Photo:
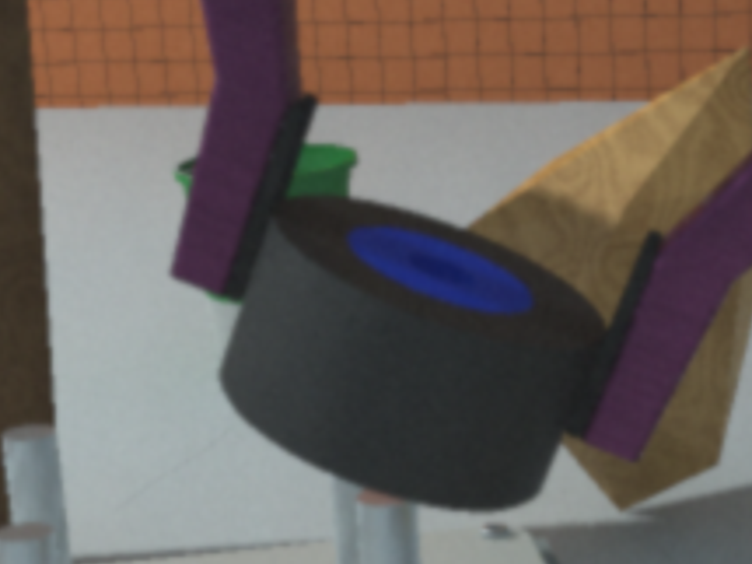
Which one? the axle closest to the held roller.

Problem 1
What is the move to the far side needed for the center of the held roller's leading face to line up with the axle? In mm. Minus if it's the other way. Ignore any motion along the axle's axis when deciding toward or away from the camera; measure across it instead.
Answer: -0.1

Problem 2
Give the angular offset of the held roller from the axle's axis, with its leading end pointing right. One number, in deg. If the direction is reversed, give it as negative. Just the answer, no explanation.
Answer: -23

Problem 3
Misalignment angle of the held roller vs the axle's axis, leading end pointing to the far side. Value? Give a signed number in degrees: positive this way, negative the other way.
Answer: +5

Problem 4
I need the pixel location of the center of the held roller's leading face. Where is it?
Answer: (379, 431)

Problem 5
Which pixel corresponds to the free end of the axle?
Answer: (386, 496)

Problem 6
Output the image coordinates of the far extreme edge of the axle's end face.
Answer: (385, 487)

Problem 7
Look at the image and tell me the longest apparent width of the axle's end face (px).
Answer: 61

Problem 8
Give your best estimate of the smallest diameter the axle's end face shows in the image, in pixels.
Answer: 18

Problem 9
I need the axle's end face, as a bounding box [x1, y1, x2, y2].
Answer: [355, 486, 416, 505]

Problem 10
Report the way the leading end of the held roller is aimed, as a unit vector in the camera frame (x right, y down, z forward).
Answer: [-0.32, 0.85, 0.43]

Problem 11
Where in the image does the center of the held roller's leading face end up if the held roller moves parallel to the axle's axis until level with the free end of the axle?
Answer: (384, 496)

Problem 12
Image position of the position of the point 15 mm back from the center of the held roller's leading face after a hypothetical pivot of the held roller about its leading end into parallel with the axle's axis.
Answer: (371, 303)
